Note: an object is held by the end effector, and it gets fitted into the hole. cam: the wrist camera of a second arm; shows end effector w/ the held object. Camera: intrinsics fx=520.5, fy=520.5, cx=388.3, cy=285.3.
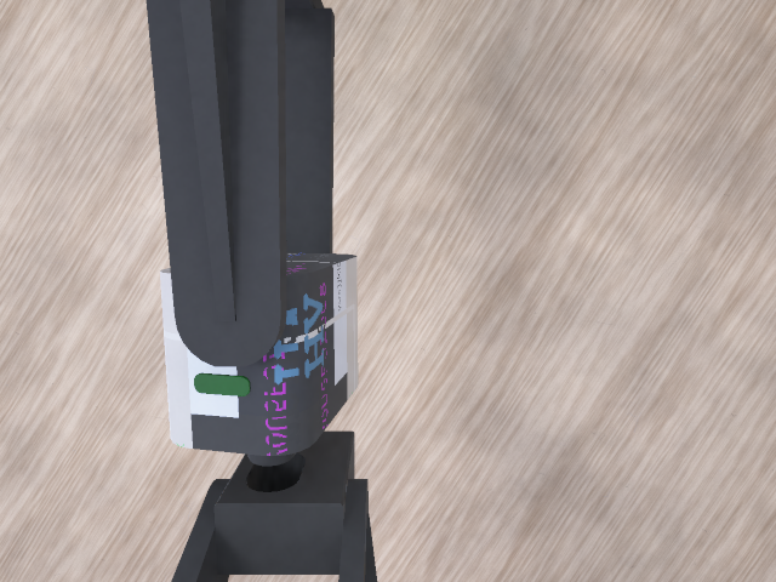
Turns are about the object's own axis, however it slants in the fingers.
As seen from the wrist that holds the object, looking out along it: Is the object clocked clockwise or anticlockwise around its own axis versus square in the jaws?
Clockwise
